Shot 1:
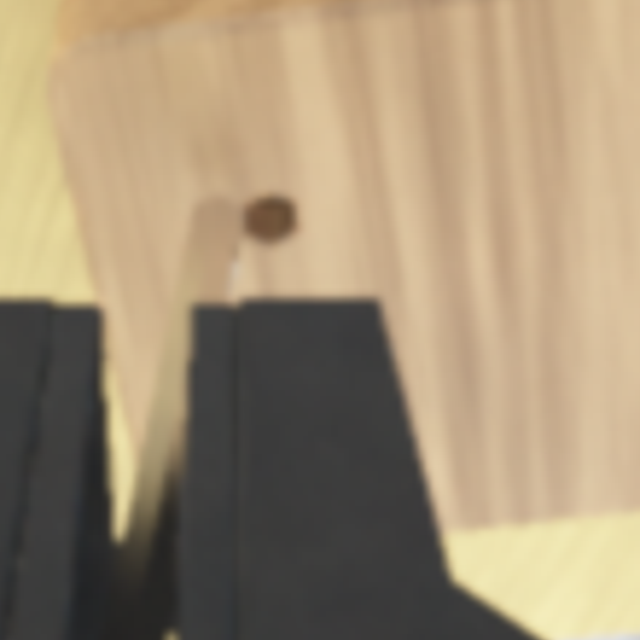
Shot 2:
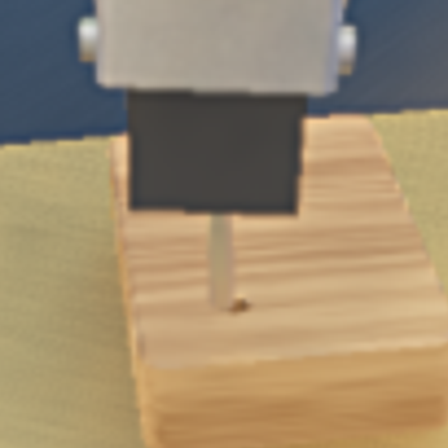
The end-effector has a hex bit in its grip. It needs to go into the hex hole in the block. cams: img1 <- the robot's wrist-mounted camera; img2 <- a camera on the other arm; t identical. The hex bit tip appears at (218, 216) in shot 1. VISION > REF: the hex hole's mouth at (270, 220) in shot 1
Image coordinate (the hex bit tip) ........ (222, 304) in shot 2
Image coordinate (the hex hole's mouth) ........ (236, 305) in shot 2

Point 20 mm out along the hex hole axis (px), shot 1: (272, 437)
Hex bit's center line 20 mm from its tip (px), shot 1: (175, 435)
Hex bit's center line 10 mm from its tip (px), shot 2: (220, 242)
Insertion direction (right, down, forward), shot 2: [0.04, 0.82, 0.57]
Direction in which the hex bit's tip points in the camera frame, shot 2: [0.05, 0.77, 0.64]
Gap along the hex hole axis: 2.2 mm
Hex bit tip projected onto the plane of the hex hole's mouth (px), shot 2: (223, 318)
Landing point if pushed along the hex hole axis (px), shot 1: (219, 196)

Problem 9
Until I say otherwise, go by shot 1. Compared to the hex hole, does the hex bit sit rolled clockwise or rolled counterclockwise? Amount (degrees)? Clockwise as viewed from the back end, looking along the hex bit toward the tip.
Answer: Can't tell exactly from this view: probably between 23° clockwise and 7° counterclockwise. I'd look again from closer, or from another side.

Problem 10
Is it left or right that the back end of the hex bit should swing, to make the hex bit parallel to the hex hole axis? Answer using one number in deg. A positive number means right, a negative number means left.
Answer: 5

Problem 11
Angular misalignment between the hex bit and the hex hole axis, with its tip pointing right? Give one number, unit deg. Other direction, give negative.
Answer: 5

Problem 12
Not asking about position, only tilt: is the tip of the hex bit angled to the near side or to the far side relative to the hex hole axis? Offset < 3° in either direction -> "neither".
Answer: neither

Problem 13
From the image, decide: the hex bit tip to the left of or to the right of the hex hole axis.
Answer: Left

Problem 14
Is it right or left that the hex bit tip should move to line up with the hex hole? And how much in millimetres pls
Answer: 3.1 mm right

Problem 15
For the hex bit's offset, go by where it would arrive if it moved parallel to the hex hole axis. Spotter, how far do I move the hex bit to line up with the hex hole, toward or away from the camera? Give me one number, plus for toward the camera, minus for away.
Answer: -1.7 mm
